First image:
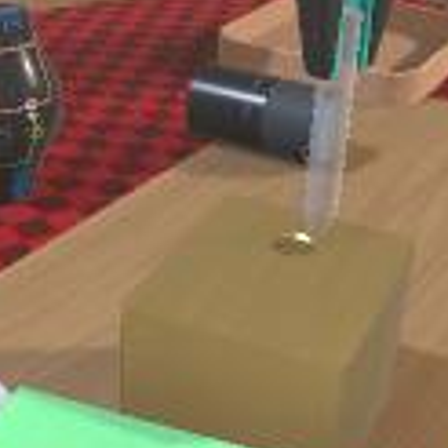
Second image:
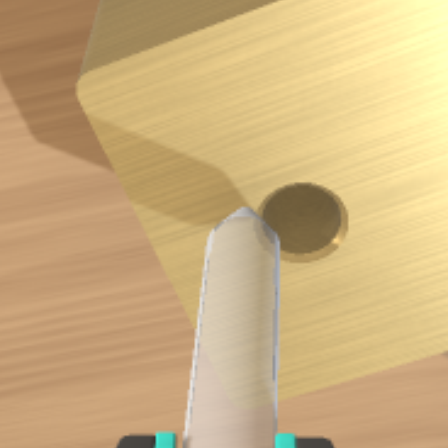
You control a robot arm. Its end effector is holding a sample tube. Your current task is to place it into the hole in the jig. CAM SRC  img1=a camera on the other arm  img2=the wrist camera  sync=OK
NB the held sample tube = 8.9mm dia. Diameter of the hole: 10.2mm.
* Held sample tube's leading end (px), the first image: (315, 237)
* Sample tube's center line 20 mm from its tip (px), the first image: (325, 166)
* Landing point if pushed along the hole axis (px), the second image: (245, 213)
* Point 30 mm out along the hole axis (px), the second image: (314, 371)
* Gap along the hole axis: 0.2 mm
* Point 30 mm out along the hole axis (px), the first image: (303, 135)
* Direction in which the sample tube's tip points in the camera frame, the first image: [-0.03, 0.86, 0.50]
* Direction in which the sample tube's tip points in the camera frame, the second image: [0.05, -0.54, 0.84]
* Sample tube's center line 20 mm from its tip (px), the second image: (239, 305)
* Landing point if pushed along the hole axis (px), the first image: (315, 237)
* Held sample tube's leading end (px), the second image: (245, 214)
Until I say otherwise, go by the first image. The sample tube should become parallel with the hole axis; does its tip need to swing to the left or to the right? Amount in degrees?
1 degree right
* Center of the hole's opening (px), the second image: (301, 223)
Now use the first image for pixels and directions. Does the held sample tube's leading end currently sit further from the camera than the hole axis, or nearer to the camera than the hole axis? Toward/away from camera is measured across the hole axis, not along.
Further
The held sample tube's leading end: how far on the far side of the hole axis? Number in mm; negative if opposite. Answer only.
4.7
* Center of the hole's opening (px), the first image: (293, 244)
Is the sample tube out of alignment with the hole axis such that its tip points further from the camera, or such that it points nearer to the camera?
Nearer
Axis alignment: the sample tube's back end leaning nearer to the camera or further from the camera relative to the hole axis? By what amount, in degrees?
2 degrees further
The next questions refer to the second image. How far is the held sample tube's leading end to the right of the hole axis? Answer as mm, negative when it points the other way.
-7.0
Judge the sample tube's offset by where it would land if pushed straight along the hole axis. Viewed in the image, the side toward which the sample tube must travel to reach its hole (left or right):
Right
